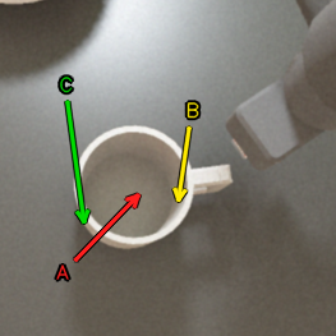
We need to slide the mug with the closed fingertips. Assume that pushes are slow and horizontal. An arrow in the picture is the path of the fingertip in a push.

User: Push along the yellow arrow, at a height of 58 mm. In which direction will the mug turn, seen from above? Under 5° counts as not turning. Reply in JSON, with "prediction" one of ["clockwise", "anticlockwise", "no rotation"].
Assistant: {"prediction": "clockwise"}
